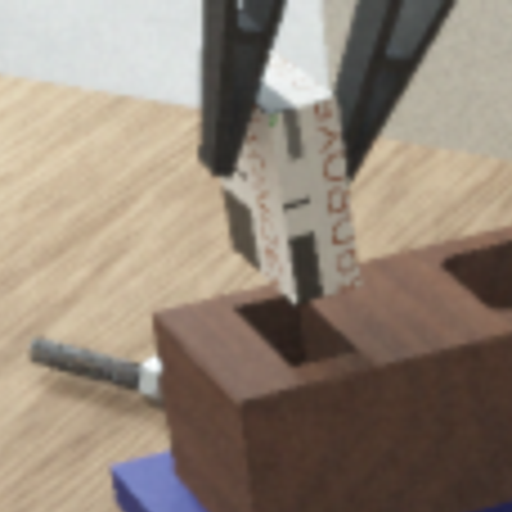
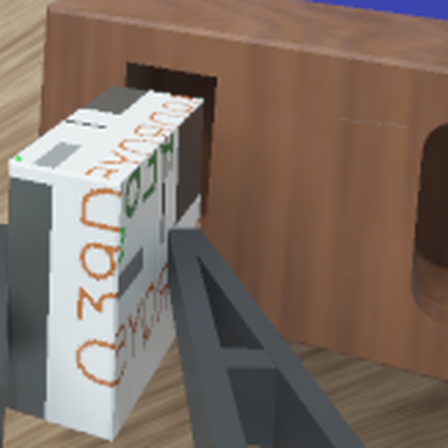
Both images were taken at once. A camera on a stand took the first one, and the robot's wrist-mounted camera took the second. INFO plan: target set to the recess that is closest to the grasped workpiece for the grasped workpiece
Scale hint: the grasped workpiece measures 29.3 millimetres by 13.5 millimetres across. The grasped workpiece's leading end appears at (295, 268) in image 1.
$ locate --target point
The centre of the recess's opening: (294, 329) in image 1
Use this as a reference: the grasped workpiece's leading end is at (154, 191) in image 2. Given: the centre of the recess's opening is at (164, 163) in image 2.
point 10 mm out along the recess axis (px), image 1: (289, 278)
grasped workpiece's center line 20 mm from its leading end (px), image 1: (280, 164)
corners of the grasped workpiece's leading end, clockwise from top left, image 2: (113, 85), (204, 99), (196, 302), (106, 280)
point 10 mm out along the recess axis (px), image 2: (146, 185)
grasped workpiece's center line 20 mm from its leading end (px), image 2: (107, 245)
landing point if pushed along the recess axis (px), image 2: (174, 165)
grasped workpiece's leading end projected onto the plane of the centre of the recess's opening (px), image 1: (302, 327)
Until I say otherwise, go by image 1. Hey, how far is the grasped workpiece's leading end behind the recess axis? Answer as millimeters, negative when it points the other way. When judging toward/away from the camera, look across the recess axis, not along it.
0.6
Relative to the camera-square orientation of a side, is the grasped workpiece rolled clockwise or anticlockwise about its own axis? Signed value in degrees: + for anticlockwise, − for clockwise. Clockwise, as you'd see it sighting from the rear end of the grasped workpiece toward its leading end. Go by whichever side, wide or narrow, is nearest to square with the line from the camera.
22
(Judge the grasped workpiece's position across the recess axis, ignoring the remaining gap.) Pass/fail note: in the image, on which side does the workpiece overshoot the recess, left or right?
Right
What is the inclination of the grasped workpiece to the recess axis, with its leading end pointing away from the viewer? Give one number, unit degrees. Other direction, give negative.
1
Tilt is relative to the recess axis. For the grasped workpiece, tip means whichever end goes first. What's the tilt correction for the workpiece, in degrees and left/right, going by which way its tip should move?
2° left
